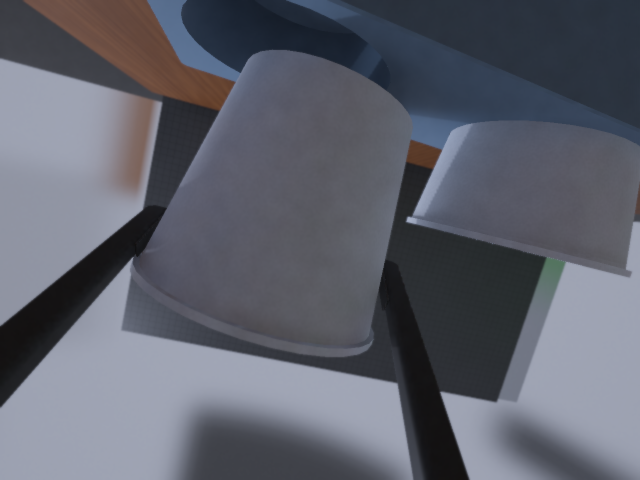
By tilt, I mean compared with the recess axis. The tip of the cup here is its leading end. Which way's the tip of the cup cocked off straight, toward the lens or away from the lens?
Away

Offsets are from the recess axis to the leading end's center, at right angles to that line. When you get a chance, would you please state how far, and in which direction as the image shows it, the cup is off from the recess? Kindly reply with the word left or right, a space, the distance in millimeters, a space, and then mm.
right 14.3 mm

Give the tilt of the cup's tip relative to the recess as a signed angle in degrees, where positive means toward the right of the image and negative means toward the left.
+7°

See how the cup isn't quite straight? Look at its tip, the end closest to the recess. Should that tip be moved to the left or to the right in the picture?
Left

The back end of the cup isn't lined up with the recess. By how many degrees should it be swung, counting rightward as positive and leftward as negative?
+7°
